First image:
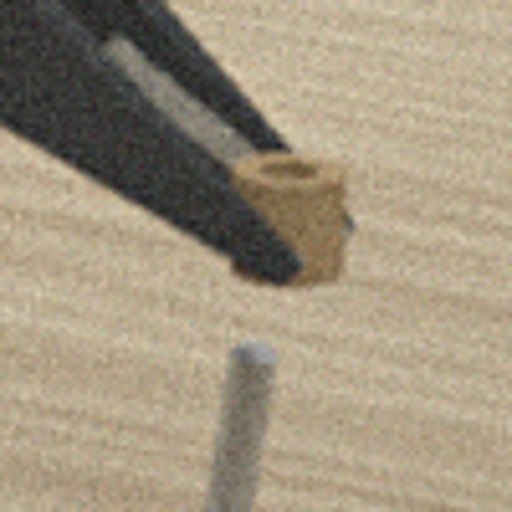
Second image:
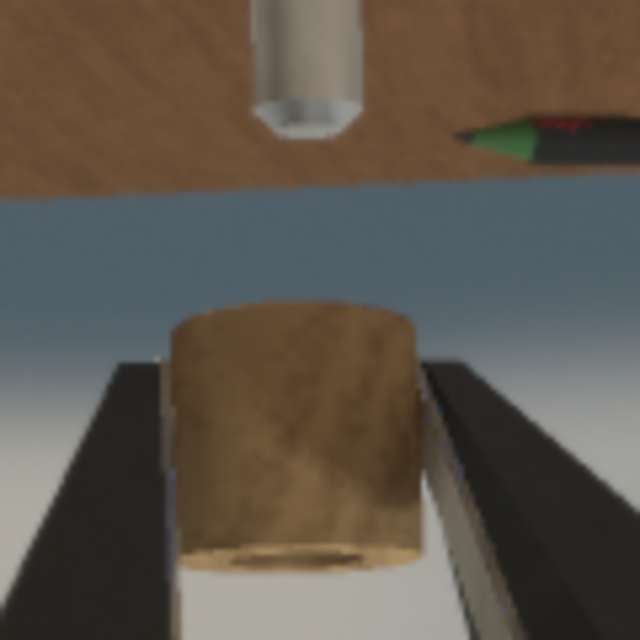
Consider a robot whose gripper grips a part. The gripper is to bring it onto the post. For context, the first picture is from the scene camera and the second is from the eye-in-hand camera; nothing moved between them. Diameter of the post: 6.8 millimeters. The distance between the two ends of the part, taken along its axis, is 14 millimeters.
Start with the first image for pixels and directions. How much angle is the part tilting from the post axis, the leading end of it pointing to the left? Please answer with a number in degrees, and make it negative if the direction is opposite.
-7
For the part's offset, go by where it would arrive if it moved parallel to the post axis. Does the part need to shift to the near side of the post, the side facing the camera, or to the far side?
far
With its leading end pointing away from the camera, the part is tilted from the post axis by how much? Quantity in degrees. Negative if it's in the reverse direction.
-3
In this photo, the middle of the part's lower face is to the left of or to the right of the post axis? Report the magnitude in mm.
2.6 mm right
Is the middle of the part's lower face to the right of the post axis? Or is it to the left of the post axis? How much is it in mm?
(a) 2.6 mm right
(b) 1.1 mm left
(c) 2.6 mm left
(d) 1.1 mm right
a
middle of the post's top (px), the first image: (255, 345)
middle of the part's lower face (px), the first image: (287, 272)
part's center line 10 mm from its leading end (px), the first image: (289, 200)
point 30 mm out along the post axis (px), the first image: (288, 137)
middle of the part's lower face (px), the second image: (293, 330)
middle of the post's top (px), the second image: (308, 131)
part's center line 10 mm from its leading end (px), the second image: (296, 490)
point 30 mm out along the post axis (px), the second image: (313, 628)
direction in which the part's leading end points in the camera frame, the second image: [0.00, -0.95, 0.32]
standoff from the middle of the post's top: 11.8 mm
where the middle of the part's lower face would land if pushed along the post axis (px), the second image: (290, 142)
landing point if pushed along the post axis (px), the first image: (274, 353)
